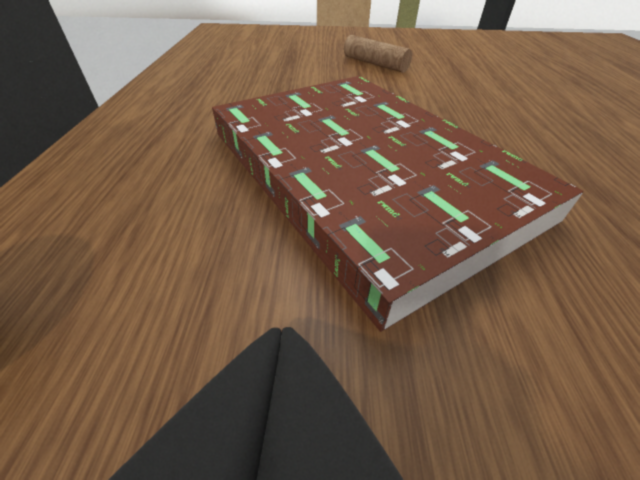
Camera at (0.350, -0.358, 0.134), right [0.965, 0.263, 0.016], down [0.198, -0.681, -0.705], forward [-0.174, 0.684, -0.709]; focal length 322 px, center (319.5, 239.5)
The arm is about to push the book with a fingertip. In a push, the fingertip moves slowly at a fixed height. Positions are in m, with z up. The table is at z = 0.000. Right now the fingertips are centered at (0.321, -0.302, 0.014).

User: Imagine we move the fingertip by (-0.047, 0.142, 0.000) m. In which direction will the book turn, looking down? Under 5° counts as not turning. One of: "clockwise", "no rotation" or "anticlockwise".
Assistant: clockwise
